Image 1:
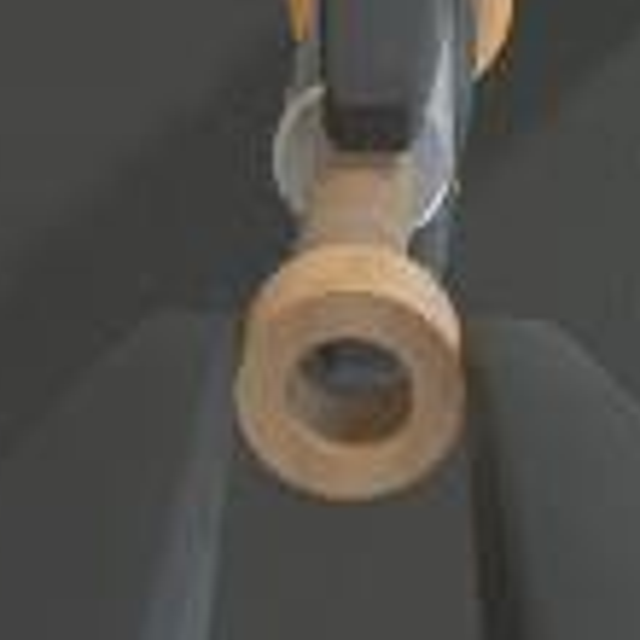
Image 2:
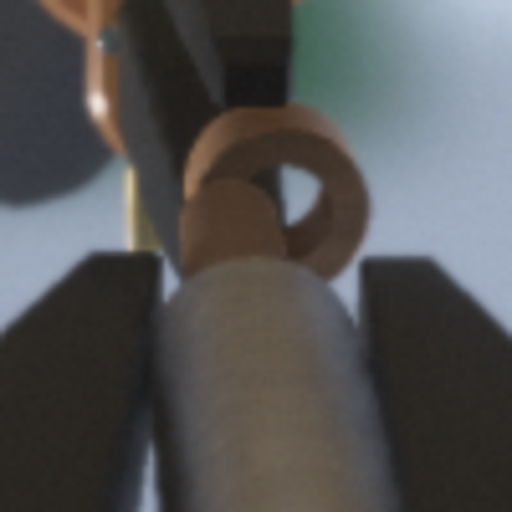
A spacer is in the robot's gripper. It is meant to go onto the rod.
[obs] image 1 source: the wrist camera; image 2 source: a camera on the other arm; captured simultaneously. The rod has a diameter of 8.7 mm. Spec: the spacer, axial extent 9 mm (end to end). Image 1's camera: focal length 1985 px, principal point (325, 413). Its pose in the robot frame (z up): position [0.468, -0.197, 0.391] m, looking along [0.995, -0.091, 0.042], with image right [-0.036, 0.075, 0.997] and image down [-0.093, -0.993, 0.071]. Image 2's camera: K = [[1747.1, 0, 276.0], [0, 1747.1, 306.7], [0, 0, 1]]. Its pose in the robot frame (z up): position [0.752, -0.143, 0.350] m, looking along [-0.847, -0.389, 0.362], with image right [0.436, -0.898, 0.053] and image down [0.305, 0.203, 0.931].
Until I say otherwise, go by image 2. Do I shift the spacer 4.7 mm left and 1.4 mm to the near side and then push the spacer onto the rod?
Yes. It's already straight, so go ahead.
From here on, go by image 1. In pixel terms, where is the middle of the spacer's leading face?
(351, 343)
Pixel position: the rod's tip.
(348, 277)
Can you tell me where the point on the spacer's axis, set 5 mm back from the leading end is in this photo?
(350, 371)
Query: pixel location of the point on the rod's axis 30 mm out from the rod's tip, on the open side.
(326, 457)
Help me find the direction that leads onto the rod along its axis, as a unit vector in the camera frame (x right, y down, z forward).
[0.06, -0.43, 0.90]
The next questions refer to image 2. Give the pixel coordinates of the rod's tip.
(227, 218)
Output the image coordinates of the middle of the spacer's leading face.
(280, 215)
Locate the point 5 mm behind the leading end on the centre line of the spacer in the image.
(275, 197)
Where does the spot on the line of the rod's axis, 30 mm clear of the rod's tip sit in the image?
(207, 112)
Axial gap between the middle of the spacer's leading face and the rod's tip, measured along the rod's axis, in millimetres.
1.3 mm
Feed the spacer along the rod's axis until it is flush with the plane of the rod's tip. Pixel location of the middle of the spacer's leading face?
(282, 221)
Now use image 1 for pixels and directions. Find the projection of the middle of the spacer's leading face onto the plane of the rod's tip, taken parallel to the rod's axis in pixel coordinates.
(352, 336)
